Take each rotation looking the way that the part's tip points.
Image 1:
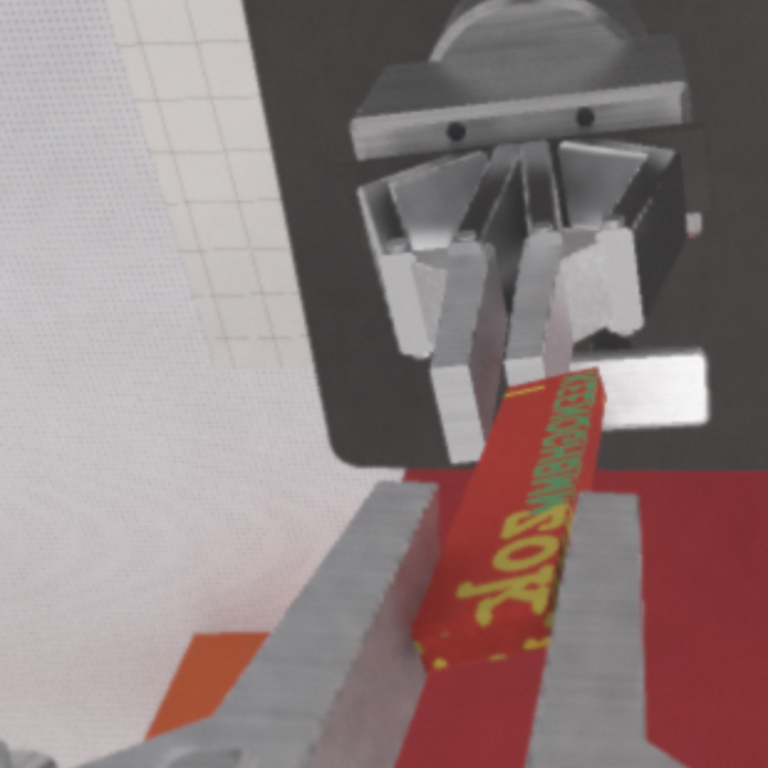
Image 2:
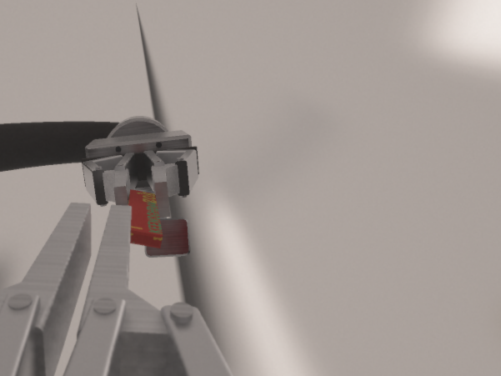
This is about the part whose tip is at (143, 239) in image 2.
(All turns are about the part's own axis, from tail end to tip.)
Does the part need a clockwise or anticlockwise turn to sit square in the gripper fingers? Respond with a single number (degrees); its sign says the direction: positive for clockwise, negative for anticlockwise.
17.2

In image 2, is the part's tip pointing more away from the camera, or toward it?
toward

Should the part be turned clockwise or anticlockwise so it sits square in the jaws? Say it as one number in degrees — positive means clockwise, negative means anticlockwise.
17.2

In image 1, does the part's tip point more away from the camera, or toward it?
away
